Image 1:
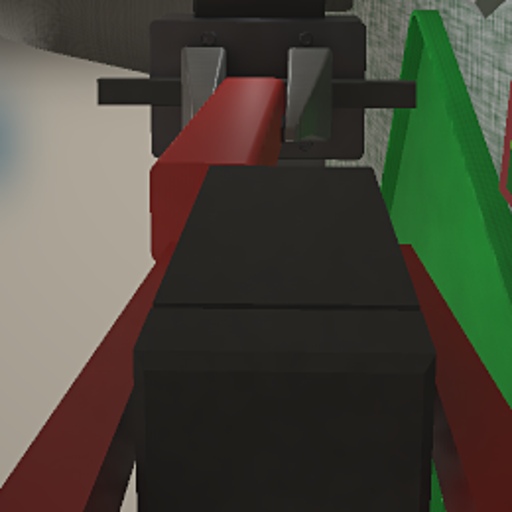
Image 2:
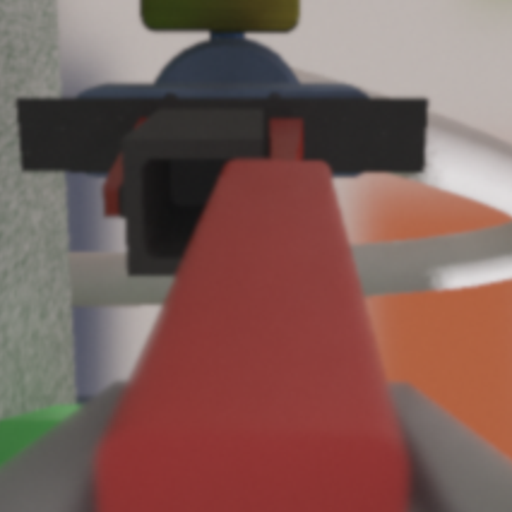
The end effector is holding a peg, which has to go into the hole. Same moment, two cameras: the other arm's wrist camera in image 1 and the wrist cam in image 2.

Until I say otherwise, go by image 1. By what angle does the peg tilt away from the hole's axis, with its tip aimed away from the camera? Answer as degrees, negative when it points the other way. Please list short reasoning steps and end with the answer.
Tip at (202, 214)
50 mm back along its center line: (234, 148)
If it were straight, that would be at (227, 146)
The difference has a component of 0.6 px away from the camera
At about 4.02 px/mm, that's 0.6 / 4.02 = 0.1 mm
Its back end leans asin(0.1 / 50) = 0° that way
Final answer: 0
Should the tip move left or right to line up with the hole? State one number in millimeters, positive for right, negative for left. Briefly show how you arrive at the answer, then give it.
Tip at (202, 214), hole at (290, 243)
Gap along the axis ≈ 10.0 mm
Pushed straight in, it lands at (195, 234)
Its miss has a component of 95.0 px left
Scale that way ≈ 6.0 px/mm
Offset = 95.0 / 6.0 = 15.8 mm
Final answer: 15.8
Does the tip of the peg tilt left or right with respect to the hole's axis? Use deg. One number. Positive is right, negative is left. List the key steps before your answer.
Tip at (202, 214)
50 mm back along its center line: (234, 148)
If it were straight, that would be at (227, 146)
The difference has a component of 6.8 px right
At about 4.15 px/mm, that's 6.8 / 4.15 = 1.6 mm
Its back end leans asin(1.6 / 50) = 2° that way, so its tip points left
Final answer: -2
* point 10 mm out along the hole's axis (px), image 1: (291, 223)
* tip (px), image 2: (276, 213)
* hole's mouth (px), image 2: (193, 209)
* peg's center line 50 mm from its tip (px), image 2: (269, 303)
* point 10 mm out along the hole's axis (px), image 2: (188, 221)
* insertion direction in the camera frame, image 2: [0.01, -0.29, 0.96]
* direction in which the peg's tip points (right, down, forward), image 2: [0.04, -0.30, 0.95]
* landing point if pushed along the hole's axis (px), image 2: (275, 202)
